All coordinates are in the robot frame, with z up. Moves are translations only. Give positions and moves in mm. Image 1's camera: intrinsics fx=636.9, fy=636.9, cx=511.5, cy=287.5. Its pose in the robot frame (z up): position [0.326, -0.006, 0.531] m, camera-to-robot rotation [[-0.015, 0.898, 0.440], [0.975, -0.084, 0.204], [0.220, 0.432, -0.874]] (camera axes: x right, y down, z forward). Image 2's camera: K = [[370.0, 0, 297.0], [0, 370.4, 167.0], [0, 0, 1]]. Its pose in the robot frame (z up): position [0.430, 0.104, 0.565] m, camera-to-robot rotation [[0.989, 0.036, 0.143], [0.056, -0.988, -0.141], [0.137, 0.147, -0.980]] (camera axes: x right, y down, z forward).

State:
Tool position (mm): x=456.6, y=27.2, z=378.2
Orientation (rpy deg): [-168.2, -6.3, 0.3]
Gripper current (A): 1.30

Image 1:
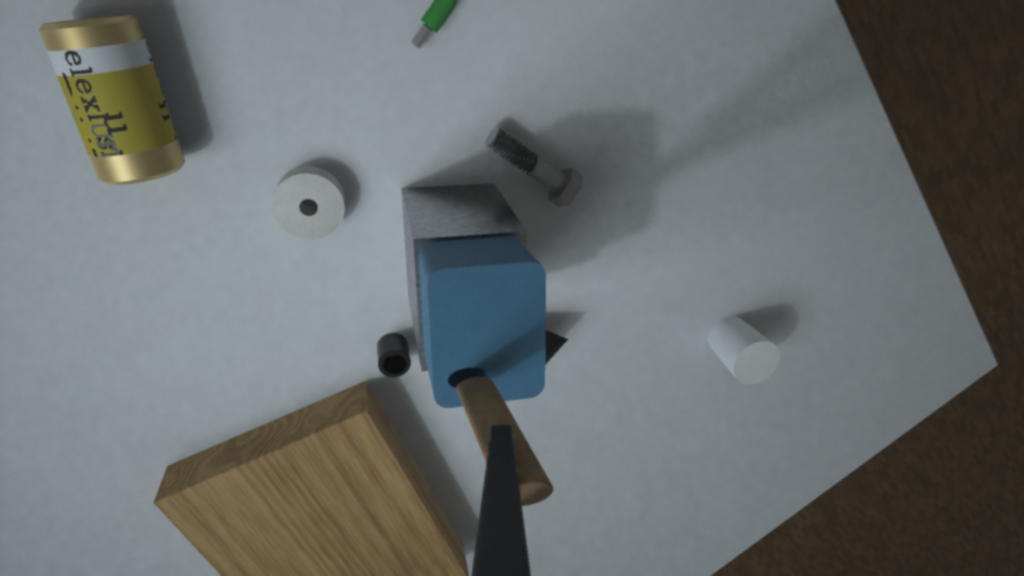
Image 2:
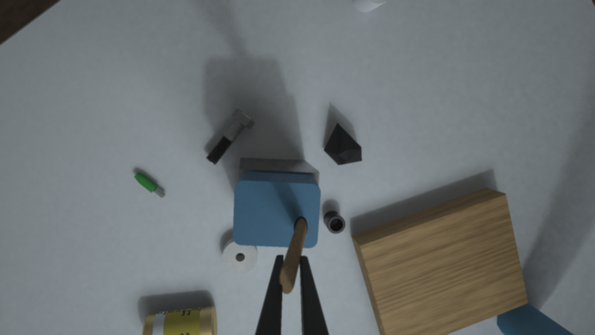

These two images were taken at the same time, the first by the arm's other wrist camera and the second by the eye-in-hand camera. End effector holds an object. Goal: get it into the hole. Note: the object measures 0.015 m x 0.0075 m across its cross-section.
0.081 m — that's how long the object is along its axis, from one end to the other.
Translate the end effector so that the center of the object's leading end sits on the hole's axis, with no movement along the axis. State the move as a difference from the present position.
x=-0.1, y=-1.4, z=0.0

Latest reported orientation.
[-168.2, -6.3, 0.3]
